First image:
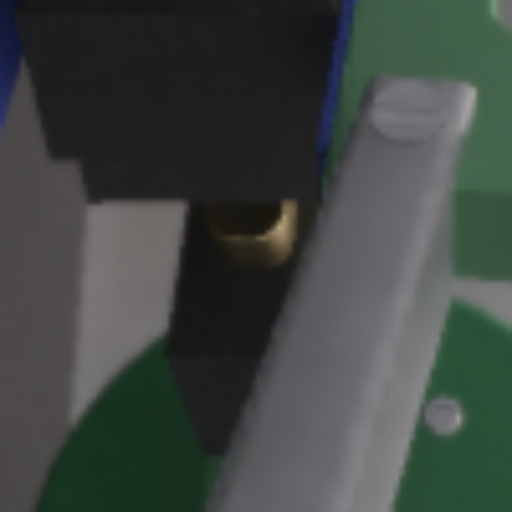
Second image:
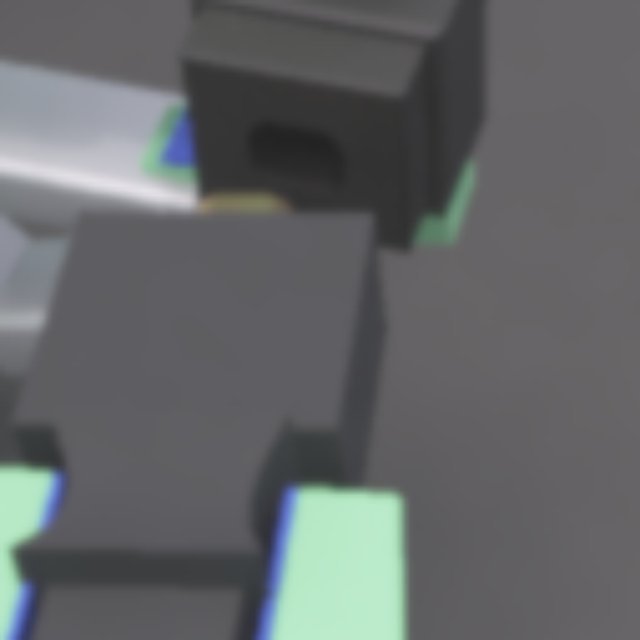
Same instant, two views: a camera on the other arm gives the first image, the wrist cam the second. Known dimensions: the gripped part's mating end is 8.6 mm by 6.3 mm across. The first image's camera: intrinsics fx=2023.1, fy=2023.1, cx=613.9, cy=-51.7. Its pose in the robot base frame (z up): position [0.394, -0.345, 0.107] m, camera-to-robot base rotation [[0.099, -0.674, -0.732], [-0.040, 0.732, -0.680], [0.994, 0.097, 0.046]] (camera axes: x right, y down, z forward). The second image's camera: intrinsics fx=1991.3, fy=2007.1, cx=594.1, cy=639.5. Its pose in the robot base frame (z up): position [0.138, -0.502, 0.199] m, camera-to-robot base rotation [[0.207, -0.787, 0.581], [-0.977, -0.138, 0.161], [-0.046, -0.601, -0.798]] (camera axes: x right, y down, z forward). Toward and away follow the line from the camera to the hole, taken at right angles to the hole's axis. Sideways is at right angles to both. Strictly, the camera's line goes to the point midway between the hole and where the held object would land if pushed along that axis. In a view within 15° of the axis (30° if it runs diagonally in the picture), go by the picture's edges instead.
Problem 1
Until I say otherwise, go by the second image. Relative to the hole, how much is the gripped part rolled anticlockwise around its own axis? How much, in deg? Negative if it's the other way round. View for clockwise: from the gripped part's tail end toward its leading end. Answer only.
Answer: +4

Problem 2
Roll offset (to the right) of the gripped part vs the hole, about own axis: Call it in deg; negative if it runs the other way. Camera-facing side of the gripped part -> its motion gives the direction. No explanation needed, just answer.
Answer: -4

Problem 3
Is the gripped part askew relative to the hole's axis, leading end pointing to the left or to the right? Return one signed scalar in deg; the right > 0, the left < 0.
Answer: -8

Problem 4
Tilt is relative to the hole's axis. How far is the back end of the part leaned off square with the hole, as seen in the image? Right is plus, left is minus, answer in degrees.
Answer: 8°

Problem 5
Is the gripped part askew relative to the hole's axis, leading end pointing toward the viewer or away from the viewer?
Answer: away

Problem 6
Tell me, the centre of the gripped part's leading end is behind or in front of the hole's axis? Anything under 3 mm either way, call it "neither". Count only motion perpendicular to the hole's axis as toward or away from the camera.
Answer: neither

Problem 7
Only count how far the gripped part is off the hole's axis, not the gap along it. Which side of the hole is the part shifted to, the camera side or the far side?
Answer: The camera side, 0.9 mm.

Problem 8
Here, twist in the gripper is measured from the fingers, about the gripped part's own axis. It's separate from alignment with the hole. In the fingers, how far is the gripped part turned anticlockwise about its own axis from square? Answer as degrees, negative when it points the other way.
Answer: +4

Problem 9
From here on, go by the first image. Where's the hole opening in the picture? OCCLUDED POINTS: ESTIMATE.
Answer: [221, 99]

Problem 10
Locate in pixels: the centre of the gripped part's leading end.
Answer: [248, 190]

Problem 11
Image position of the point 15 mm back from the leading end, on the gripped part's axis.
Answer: [268, 266]

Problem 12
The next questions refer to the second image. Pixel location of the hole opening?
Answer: [296, 157]

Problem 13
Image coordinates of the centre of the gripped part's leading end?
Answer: [248, 224]

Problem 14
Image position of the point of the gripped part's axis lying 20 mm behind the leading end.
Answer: [210, 388]

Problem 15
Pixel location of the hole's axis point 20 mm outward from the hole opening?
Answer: [223, 308]

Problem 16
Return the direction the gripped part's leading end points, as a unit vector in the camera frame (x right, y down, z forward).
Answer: [0.04, -0.77, 0.64]

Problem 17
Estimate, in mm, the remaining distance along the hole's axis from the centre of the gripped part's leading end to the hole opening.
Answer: 11.1 mm

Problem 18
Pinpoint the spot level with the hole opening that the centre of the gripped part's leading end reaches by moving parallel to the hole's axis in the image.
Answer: [287, 144]

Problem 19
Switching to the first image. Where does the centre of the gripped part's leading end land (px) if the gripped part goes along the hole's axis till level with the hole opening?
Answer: [238, 106]

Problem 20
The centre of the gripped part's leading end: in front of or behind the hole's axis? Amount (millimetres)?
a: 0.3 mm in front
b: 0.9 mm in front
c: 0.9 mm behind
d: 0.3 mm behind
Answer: b

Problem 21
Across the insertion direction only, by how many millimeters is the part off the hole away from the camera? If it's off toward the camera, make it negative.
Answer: -0.9 mm
